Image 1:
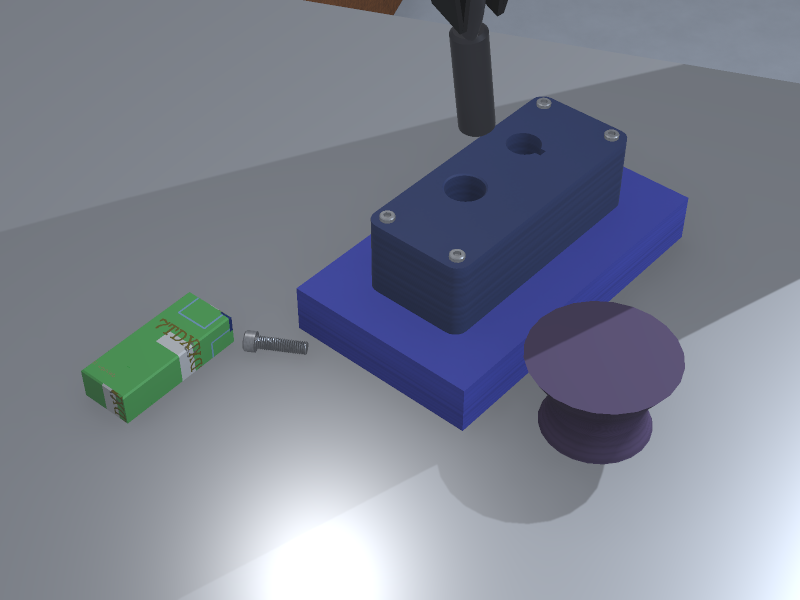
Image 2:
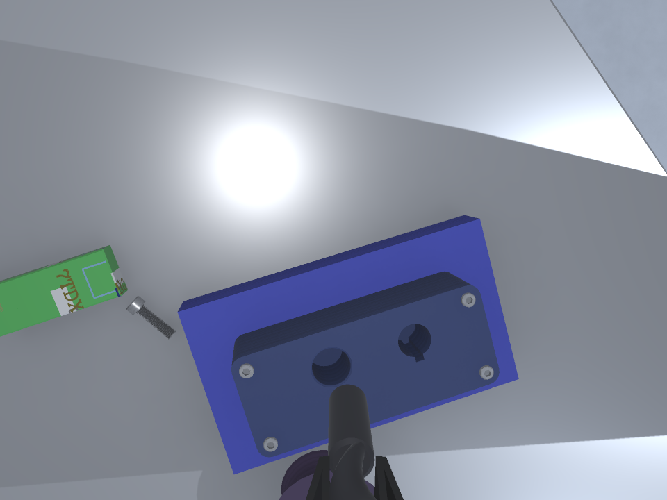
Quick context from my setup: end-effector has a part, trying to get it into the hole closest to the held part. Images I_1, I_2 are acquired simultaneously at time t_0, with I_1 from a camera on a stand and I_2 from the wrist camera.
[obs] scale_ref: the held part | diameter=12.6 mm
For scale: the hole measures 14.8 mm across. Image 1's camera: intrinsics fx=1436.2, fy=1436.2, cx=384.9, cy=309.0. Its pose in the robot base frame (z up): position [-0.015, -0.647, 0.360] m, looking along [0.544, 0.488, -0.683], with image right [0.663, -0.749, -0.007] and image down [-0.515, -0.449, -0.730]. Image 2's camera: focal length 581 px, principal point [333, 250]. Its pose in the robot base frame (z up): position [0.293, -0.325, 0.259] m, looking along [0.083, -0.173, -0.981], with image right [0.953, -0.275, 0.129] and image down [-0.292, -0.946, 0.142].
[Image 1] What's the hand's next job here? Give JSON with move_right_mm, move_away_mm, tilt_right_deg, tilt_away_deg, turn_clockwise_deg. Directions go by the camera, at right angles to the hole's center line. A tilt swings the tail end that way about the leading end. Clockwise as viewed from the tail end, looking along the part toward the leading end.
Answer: {"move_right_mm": -3.2, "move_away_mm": 0.8, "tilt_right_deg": 6, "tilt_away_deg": 5, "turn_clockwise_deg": 0}
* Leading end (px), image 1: [477, 127]
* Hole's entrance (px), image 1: [465, 187]
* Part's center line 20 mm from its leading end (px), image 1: [473, 80]
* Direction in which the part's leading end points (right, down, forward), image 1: [0.11, 0.67, 0.73]
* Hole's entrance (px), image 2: [331, 367]
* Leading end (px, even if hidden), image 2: [347, 400]
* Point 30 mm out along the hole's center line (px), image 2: [343, 398]
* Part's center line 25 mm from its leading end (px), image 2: [349, 435]
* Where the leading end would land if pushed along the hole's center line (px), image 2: [337, 373]
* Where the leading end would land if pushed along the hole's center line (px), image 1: [474, 189]
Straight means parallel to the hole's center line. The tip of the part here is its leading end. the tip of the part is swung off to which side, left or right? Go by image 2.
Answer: right
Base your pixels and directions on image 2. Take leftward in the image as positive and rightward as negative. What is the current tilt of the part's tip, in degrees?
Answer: -7°
